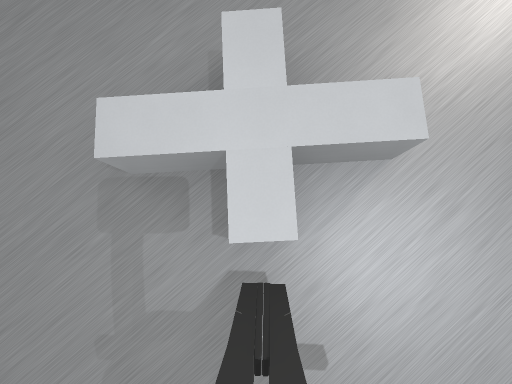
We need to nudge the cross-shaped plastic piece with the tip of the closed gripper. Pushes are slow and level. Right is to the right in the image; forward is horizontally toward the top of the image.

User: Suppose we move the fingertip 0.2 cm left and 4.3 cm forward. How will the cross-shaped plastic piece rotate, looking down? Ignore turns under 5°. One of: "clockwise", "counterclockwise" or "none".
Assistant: none

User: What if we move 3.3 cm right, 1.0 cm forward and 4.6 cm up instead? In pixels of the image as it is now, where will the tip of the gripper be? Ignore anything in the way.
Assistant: (398, 293)

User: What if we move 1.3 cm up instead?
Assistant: (263, 299)

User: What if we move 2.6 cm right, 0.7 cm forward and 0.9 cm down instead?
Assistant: (320, 270)

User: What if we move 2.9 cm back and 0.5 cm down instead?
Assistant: (263, 362)

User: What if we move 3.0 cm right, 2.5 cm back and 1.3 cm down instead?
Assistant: (329, 343)

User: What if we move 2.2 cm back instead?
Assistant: (264, 348)
